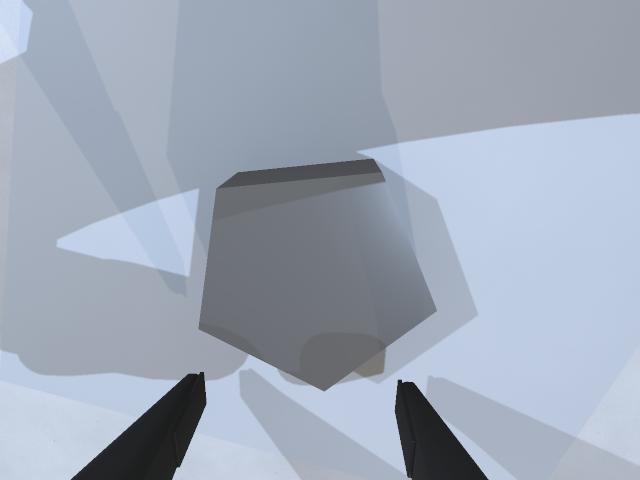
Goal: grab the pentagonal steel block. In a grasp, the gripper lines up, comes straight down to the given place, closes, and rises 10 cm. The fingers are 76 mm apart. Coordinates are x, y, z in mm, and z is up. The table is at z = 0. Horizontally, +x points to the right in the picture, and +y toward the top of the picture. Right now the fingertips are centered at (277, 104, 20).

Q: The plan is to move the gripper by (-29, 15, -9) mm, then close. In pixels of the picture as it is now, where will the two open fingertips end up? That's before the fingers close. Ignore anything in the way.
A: (138, 341) and (322, 348)

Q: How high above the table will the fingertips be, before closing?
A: 11 mm

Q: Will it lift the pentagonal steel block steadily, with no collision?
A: No

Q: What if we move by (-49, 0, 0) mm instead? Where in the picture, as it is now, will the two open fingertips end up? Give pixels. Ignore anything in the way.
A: (86, 384) and (273, 392)

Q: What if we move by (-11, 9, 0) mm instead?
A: (175, 367) and (369, 374)

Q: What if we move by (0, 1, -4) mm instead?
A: (208, 379) and (394, 386)

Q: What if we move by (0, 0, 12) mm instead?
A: (196, 408) and (400, 416)

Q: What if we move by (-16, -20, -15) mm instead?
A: (185, 399) and (353, 406)
